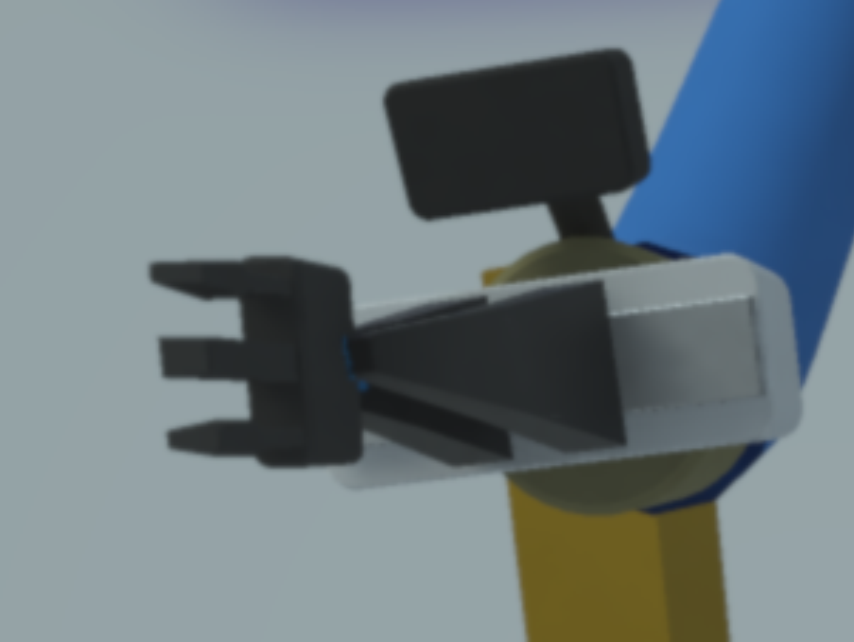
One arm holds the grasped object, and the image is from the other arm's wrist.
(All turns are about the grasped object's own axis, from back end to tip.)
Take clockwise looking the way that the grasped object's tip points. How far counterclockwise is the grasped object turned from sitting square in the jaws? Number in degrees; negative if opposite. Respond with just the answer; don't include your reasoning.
6
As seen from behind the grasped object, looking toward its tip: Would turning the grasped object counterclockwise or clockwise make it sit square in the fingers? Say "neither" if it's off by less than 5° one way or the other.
clockwise
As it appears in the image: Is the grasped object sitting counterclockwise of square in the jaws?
no
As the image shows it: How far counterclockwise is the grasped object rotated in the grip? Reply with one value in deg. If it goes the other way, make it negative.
-6
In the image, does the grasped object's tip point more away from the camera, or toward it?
toward
